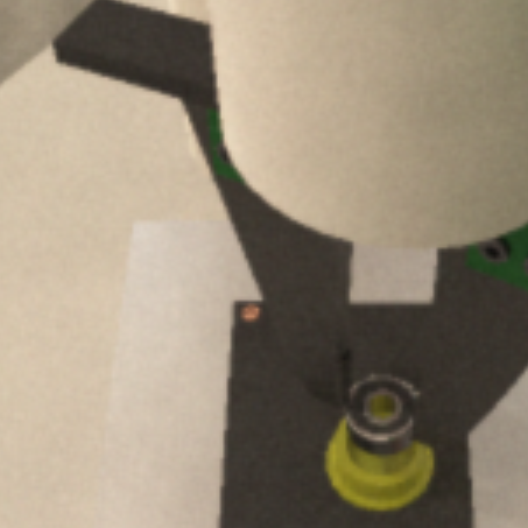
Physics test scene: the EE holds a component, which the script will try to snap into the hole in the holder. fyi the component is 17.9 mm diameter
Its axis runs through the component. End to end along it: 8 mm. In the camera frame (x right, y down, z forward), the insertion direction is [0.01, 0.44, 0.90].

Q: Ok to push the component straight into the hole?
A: Not yet. Tilt the component's rear end 3° to the right, pivoting on its lower end. Move the component 0.8 mm away from the viewer. Then guide it straight in.
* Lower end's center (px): [382, 423]
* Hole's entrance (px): [381, 443]
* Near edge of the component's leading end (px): [379, 455]
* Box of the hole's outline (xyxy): [346, 412, 417, 475]
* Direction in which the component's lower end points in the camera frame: [0.07, 0.46, 0.89]
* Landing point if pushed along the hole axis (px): [380, 446]
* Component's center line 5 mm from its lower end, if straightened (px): [383, 413]
